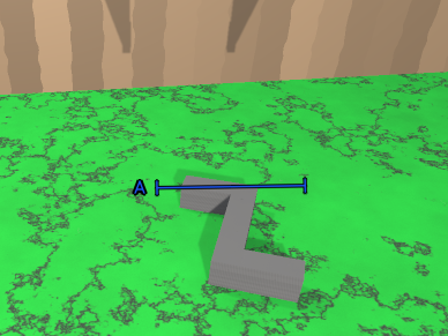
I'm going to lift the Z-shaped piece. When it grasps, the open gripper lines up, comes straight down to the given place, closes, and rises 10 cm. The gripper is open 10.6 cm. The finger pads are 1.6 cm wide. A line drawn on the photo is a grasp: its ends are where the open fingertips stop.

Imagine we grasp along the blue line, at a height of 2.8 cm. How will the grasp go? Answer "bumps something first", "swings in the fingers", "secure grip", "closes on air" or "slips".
closes on air
